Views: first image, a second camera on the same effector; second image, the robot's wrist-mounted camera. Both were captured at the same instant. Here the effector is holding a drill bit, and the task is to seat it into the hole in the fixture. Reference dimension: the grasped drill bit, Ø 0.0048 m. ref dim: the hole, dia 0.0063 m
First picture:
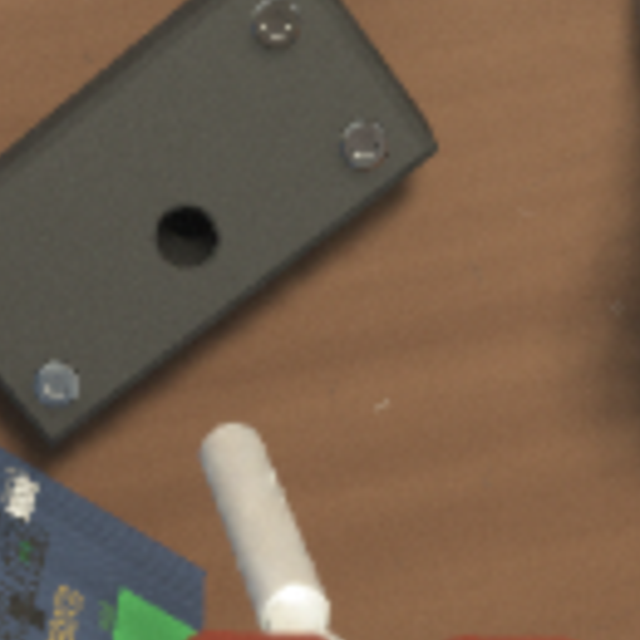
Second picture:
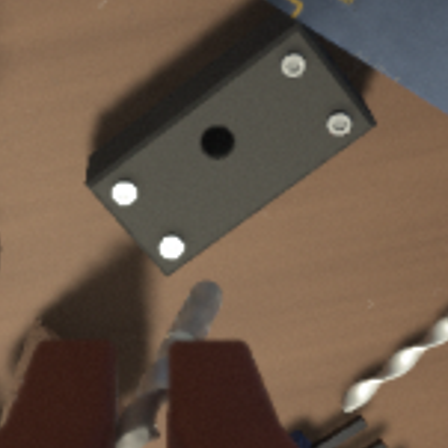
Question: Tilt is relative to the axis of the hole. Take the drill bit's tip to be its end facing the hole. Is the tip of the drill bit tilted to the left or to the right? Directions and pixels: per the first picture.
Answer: The tip is tilted to the left.

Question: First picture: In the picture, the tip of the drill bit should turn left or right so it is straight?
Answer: right

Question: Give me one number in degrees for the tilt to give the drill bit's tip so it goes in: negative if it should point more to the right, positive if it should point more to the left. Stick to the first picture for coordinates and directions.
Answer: -11°

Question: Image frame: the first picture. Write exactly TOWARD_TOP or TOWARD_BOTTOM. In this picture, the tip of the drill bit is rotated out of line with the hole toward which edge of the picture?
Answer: TOWARD_TOP

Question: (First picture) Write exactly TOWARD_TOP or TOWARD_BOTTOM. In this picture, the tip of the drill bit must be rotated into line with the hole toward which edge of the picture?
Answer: TOWARD_BOTTOM

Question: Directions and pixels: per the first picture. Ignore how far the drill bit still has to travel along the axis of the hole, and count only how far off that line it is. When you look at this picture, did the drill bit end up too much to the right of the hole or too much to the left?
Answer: right
